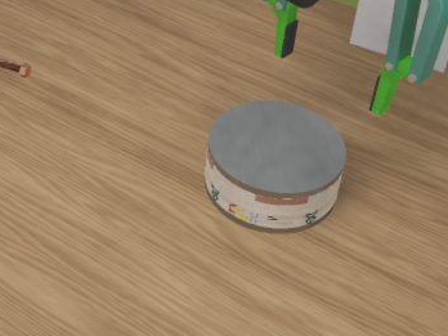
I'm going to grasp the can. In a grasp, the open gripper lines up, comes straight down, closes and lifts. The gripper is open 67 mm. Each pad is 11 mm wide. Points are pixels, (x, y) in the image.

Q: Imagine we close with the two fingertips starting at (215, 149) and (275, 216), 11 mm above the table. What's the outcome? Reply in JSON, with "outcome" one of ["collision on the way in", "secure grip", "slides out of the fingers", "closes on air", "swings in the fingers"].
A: {"outcome": "collision on the way in"}
